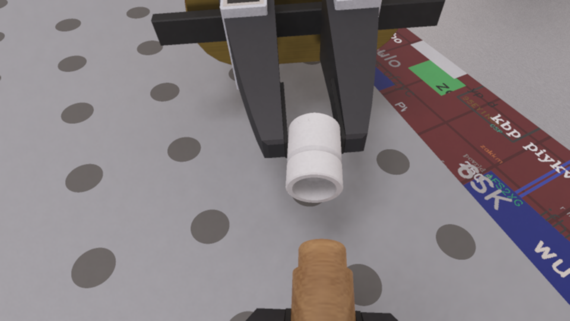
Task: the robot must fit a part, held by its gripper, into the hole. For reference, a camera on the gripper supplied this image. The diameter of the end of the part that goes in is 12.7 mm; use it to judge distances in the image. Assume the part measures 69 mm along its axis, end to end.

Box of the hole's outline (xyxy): [292, 177, 336, 200]
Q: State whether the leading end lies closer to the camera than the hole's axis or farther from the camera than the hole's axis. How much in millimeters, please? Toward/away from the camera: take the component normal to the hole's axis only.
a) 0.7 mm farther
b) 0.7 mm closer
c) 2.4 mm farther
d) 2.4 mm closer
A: c
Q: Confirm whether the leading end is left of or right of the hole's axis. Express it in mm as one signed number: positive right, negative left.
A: 2.1
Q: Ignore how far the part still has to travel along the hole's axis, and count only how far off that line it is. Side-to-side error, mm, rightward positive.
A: 2.1 mm
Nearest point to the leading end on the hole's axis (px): x=314, y=244
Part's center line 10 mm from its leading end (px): x=322, y=285
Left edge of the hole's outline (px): x=292, y=189
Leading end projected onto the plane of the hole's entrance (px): x=321, y=193
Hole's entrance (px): x=314, y=189
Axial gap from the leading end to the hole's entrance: 16.8 mm
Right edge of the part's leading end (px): x=344, y=248
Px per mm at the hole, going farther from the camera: 1.8
